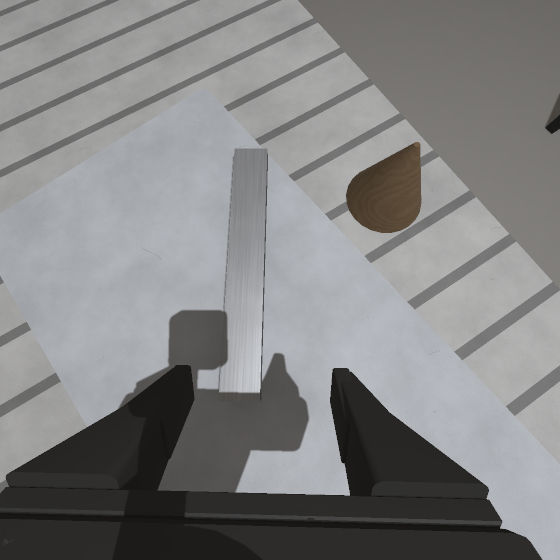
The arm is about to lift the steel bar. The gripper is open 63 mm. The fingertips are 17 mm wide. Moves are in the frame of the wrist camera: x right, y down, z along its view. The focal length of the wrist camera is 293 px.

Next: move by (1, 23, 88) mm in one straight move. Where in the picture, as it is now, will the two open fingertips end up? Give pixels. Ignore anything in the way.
(229, 373) and (312, 374)

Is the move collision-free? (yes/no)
yes
